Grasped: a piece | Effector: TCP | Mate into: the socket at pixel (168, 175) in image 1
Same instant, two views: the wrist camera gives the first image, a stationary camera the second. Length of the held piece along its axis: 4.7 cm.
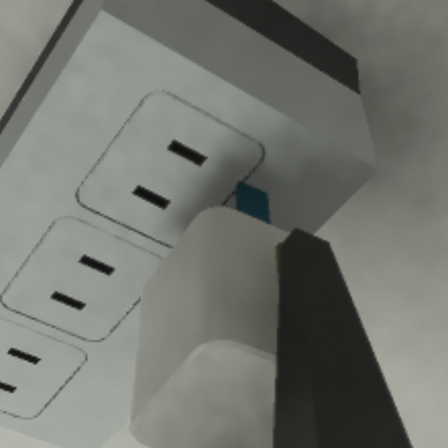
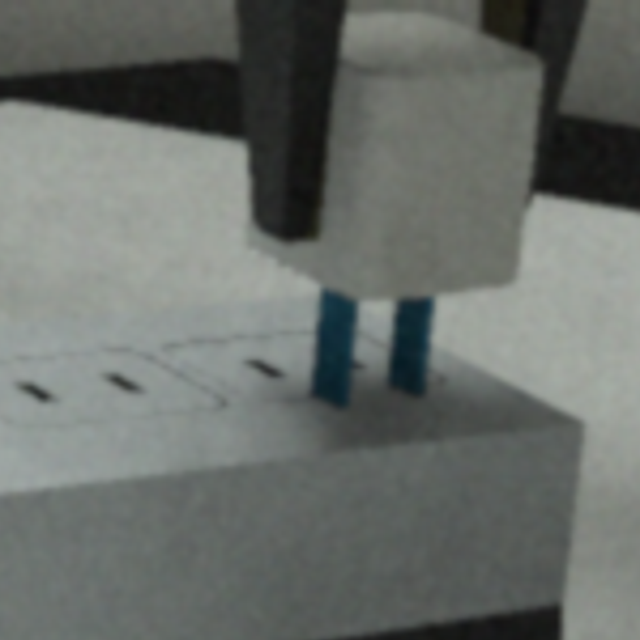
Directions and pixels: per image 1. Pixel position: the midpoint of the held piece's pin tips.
[234, 210]

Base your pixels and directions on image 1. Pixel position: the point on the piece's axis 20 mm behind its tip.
[237, 286]

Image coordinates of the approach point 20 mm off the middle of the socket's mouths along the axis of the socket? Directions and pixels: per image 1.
[163, 250]

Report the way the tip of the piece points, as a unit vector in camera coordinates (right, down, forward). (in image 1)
[-0.03, -0.63, 0.78]

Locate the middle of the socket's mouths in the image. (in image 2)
[304, 364]

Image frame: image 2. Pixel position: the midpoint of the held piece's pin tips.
[367, 397]

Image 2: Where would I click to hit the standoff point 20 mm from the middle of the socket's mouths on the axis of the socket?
[317, 217]

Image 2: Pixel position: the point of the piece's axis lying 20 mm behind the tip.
[382, 248]

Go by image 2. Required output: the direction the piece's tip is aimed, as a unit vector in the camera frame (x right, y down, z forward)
[-0.13, 0.88, 0.45]

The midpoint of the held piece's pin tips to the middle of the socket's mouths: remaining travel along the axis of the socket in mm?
0.2 mm

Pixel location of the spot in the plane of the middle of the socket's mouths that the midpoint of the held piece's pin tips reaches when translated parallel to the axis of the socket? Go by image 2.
[367, 399]

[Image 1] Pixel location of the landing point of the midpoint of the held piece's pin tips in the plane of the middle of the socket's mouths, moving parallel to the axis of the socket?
[234, 209]

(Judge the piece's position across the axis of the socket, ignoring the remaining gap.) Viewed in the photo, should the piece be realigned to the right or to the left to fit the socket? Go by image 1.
Left

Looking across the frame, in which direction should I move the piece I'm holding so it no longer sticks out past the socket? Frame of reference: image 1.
To the left.

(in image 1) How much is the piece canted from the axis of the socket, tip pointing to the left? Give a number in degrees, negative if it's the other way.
1

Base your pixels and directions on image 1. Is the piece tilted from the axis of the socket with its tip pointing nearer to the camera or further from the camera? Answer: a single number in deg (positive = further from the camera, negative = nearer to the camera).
0

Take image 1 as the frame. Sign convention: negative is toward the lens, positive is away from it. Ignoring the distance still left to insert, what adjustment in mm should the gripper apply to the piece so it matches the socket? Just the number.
-8.0

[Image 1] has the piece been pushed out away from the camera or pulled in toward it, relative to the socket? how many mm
pushed out away from the camera, 8.0 mm

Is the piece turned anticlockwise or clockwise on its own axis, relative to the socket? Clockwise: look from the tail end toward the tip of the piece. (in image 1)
anticlockwise

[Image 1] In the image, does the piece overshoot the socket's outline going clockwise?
No.

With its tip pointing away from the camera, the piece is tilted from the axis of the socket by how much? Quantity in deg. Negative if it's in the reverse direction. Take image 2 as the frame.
1

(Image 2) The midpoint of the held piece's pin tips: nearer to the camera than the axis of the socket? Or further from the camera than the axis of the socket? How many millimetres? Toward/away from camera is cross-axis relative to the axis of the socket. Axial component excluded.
nearer, 12.2 mm
